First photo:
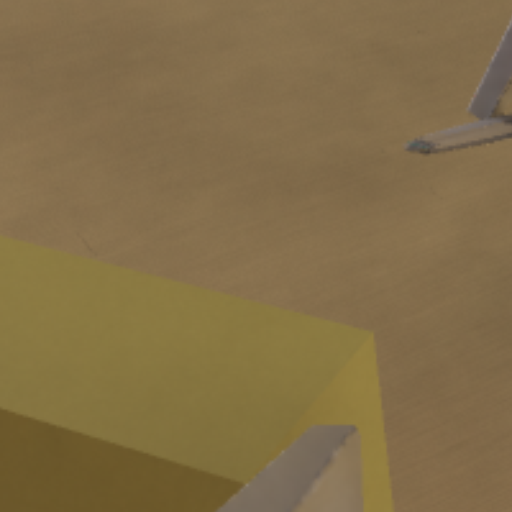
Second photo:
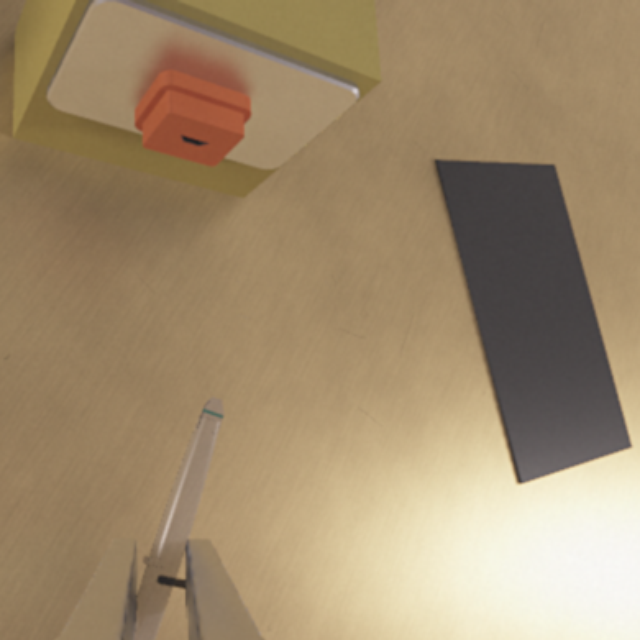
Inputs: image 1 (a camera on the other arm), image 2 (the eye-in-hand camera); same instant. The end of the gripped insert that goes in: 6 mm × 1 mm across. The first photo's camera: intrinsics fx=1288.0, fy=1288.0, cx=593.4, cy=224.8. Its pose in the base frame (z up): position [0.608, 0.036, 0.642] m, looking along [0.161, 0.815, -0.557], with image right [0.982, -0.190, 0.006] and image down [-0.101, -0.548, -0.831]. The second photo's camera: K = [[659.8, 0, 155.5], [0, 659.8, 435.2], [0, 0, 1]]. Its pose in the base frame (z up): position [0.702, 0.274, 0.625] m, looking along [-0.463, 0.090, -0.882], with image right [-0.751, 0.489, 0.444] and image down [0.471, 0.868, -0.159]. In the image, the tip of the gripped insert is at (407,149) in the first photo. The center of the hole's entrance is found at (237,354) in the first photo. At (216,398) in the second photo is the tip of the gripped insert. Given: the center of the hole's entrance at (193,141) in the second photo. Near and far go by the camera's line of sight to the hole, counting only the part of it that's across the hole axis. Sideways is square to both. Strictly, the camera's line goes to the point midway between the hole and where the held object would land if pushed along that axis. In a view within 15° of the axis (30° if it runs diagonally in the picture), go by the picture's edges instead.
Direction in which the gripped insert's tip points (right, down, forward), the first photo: [-0.53, 0.19, -0.83]
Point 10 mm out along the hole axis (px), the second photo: (194,176)
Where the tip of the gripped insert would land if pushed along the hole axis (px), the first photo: (227,330)
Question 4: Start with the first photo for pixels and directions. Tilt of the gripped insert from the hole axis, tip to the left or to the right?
Left
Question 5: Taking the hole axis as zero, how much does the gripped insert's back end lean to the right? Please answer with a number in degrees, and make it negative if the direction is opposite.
21
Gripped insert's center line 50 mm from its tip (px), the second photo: (152,599)
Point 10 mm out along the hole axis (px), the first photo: (267,322)
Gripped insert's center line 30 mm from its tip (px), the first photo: (487,131)
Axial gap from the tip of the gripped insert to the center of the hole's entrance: 69.4 mm
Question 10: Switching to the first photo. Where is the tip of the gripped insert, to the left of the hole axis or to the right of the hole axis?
Left
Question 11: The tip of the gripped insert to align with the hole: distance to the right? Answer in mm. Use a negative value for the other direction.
4.4
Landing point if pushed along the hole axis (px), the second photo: (207,131)
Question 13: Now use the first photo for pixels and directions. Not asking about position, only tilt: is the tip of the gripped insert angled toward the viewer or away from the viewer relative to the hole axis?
Toward
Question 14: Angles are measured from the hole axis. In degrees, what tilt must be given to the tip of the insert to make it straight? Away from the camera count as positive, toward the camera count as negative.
+6°
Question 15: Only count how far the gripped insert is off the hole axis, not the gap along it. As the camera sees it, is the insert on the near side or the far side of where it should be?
the near side
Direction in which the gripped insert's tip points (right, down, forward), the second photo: [0.30, -0.95, -0.01]
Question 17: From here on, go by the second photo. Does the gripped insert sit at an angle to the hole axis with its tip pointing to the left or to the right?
Right
